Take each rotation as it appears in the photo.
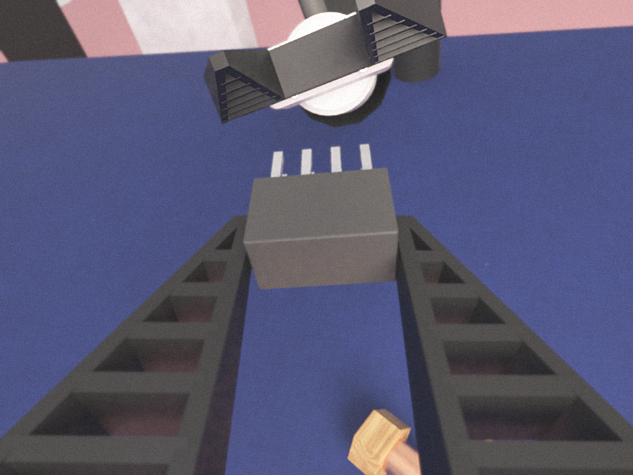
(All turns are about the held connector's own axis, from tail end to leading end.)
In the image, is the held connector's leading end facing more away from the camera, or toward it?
away
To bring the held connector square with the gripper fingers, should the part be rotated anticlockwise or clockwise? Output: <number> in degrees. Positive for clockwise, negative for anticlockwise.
+6
